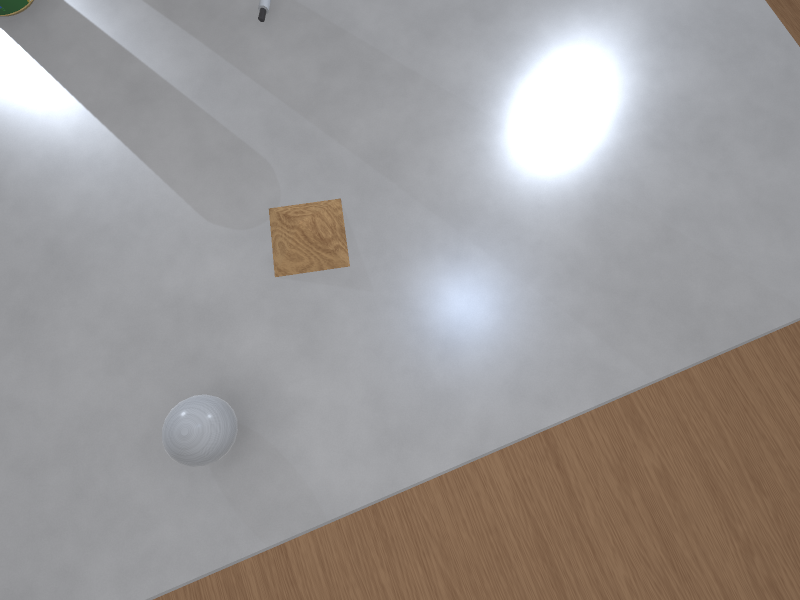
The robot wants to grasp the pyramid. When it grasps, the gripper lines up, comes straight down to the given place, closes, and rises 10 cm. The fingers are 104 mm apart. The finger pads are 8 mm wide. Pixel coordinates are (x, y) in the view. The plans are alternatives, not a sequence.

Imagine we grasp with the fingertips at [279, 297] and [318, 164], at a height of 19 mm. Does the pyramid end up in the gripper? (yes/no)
no

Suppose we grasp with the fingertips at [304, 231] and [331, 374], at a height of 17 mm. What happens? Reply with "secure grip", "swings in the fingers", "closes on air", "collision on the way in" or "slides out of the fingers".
collision on the way in

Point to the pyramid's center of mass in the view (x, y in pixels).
[306, 233]
